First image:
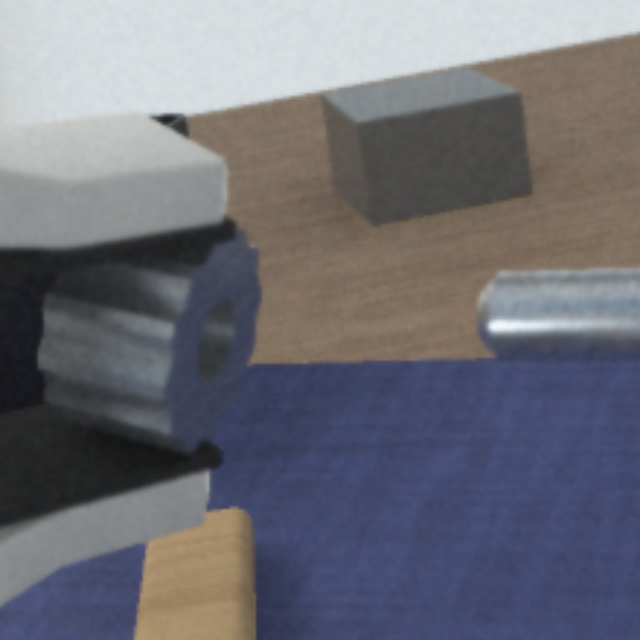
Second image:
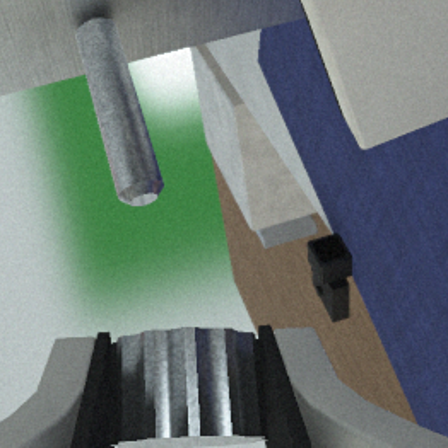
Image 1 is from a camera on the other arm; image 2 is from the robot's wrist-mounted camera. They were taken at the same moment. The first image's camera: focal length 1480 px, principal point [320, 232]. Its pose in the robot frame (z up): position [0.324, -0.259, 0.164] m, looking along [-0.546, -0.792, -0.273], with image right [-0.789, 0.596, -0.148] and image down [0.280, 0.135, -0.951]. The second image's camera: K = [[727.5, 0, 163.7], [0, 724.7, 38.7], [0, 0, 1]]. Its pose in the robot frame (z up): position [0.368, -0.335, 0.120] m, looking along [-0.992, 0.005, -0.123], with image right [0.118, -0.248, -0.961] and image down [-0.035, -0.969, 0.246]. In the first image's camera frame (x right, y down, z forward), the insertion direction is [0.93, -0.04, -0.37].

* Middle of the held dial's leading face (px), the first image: [216, 340]
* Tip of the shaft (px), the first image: [484, 317]
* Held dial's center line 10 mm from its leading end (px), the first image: [127, 319]
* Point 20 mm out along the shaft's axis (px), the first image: [293, 321]
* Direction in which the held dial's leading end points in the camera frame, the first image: [0.93, 0.20, -0.31]
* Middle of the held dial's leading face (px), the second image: [184, 342]
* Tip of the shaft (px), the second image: [143, 200]
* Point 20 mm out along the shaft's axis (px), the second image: [174, 310]
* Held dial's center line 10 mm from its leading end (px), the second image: [188, 414]
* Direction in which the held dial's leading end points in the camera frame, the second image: [-0.03, -0.84, 0.54]
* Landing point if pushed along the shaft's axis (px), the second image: [141, 188]
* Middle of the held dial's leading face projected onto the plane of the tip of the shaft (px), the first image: [469, 337]

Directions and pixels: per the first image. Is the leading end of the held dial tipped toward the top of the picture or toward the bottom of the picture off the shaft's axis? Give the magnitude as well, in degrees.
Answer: 13° down

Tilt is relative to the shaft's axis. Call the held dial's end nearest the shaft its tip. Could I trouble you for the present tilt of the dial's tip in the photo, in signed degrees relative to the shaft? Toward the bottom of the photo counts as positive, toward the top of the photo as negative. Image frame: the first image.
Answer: +13°

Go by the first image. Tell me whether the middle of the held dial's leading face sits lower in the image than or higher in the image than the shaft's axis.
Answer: Lower

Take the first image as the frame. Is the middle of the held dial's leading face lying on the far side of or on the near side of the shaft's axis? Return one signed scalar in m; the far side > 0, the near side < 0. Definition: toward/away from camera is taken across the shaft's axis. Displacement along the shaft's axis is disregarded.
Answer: -0.0051

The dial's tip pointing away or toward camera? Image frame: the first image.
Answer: away

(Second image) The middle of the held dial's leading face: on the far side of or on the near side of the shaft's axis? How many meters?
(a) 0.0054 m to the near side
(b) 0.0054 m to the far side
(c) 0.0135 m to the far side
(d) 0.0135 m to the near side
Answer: a

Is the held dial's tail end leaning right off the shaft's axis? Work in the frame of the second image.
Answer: No

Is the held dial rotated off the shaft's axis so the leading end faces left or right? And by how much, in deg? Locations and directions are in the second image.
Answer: 14° right
